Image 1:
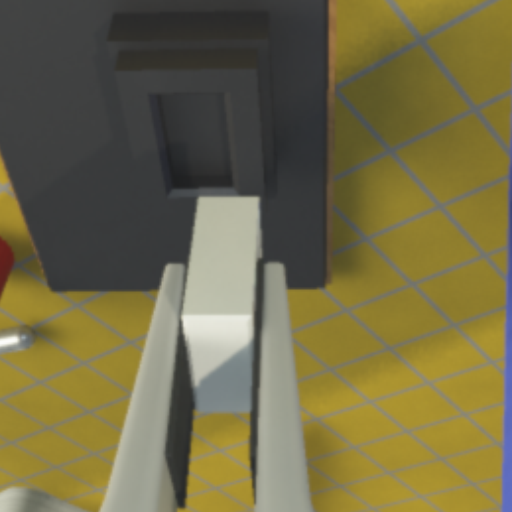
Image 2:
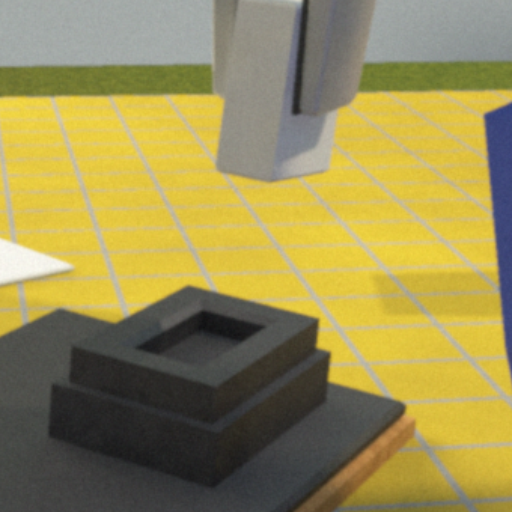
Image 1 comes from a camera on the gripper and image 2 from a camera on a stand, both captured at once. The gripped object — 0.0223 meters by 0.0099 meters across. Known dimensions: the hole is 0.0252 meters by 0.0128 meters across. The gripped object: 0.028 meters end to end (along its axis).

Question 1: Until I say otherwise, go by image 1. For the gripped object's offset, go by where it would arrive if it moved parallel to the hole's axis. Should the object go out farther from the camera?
Yes
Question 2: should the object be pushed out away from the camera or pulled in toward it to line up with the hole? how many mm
pushed out away from the camera, 4.4 mm
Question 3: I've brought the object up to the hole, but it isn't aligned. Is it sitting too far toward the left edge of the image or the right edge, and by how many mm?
The right edge, 8.3 mm
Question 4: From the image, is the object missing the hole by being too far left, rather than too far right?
No
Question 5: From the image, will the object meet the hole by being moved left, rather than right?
Yes
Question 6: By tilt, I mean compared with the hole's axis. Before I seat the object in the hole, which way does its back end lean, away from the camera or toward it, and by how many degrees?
Toward the camera, by 6.6 degrees.
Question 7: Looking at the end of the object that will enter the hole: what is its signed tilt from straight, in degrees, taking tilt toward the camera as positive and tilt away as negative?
-6.6°
